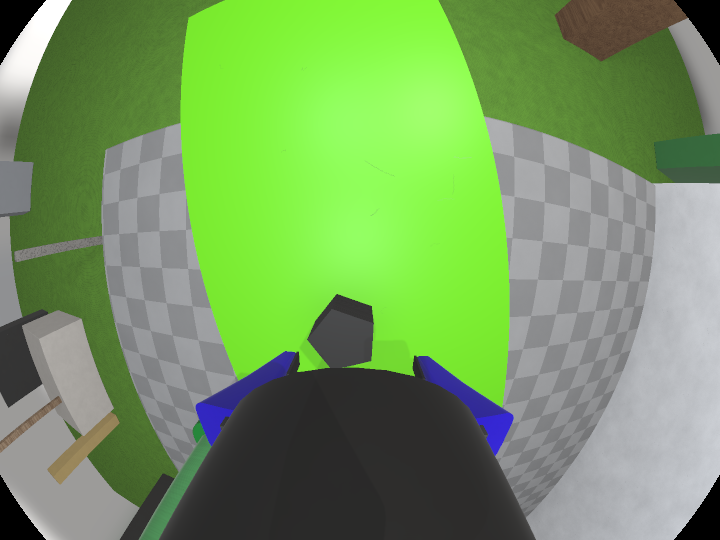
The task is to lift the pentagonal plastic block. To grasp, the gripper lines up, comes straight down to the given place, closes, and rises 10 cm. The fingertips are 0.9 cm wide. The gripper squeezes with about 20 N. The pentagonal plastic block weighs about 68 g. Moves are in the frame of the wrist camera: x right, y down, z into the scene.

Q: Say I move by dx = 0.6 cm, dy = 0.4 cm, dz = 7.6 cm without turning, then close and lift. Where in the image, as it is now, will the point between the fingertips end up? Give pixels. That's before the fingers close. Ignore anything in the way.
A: [364, 335]

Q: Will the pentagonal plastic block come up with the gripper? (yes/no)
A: no

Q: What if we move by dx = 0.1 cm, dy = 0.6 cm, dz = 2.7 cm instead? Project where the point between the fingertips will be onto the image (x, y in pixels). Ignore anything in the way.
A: [358, 356]
